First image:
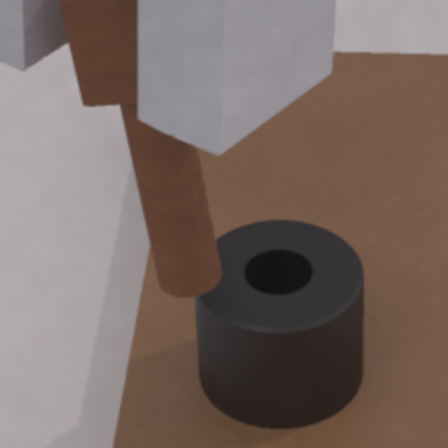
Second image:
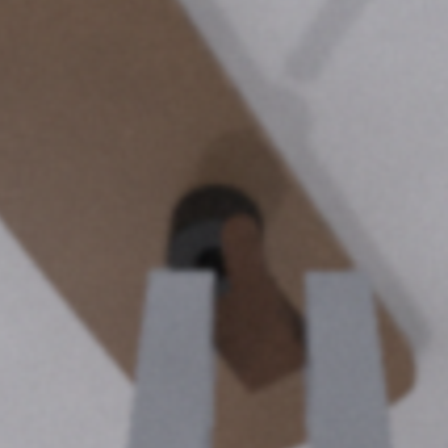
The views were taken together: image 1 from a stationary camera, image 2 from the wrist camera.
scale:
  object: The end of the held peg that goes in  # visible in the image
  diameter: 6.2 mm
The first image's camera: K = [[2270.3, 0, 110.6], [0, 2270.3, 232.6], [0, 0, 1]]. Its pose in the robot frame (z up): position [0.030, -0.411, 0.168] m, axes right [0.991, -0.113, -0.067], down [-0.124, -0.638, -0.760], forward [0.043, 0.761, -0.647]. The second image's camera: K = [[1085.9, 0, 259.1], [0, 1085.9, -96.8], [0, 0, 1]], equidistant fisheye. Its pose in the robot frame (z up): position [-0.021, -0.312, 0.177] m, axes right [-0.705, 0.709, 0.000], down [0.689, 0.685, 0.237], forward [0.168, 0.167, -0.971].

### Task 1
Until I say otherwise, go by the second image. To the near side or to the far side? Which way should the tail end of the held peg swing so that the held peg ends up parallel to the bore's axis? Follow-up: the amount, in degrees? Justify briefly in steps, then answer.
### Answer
Tip at (240, 232)
30 mm back along its center line: (260, 332)
If it were straight, that would be at (237, 341)
The difference has a component of 8.6 px to the near side
At about 5.64 px/mm, that's 8.6 / 5.64 = 1.5 mm
Its tail end leans asin(1.5 / 30) = 3° that way, so its tip points to the far side
So: 3° to the far side
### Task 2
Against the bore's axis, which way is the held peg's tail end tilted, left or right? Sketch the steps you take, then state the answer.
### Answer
Tip at (240, 232)
30 mm back along its center line: (260, 332)
If it were straight, that would be at (237, 341)
The difference has a component of 22.7 px right
At about 7.2 px/mm, that's 22.7 / 7.2 = 3.2 mm
Its tail end leans asin(3.2 / 30) = 6° that way, so its tip points left
So: right
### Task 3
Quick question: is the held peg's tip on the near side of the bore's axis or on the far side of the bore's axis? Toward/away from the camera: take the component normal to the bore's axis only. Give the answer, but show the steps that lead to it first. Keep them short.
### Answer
The second image: tip at (240, 232), bore at (213, 263)
The first image: tip at (190, 276), bore at (278, 272)
Let g be the gap along the axis, d the offset away from the second image's camera, and s the offset to the right in the second image
s ≈ 4.1 mm
In the second image it looks -5.4 mm out along the axis: 0.54 g + 0.84 d - 0.02 s = -5.4
In the first image it looks -0.2 mm out along the axis: 0.75 g + 0.51 d + 0.42 s = -0.2
Solving: g = 3.1 mm, d = -8.3 mm
So: near side
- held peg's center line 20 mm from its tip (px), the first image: (155, 109)
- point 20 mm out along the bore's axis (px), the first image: (274, 109)
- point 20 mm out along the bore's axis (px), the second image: (209, 332)
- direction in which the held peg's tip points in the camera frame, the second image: [-0.11, -0.19, 0.98]
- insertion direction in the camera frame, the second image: [0.00, -0.24, 0.97]
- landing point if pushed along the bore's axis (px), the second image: (240, 223)
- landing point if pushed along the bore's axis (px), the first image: (191, 299)
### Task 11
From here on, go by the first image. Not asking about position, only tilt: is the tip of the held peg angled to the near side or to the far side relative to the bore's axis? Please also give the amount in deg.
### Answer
2° to the near side
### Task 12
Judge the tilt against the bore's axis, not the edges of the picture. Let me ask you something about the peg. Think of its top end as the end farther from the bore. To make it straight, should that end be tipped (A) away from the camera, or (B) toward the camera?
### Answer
B
